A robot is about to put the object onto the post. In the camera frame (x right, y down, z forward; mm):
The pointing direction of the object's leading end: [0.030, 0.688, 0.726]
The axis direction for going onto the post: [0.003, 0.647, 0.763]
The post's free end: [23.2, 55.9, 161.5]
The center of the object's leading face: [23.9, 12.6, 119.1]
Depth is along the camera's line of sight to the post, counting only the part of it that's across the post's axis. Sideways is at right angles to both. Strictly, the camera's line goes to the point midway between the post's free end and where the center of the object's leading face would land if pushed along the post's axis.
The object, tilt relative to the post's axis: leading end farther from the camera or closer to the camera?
Closer
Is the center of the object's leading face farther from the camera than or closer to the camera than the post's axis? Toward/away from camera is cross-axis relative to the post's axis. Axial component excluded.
Farther
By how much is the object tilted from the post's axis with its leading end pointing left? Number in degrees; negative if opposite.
-3
